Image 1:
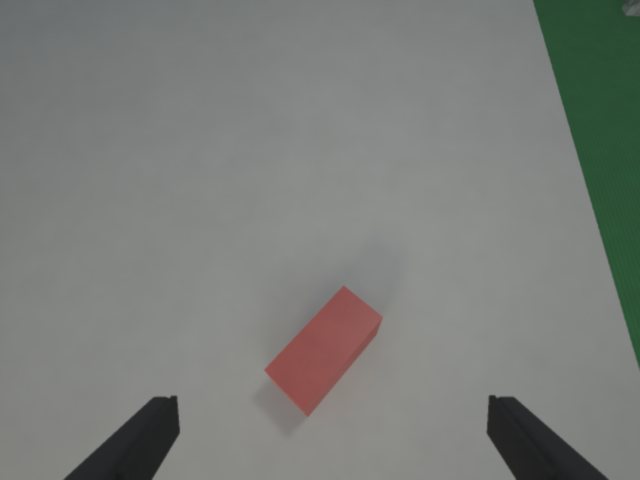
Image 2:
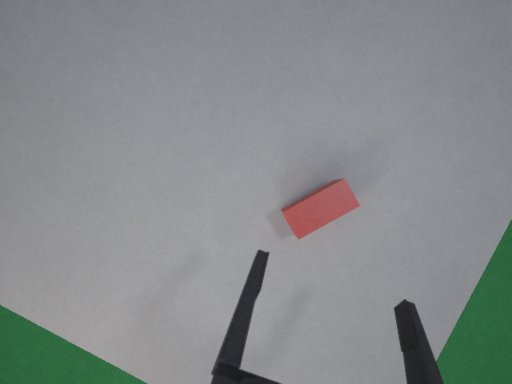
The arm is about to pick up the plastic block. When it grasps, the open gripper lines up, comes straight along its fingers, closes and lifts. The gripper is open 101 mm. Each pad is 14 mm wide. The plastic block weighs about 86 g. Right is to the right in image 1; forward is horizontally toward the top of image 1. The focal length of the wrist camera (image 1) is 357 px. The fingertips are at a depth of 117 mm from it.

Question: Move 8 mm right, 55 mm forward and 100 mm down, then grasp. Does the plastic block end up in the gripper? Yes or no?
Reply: Yes

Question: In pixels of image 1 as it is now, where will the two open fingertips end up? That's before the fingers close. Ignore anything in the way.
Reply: [264, 336] and [420, 335]

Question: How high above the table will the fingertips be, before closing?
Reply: 30 mm
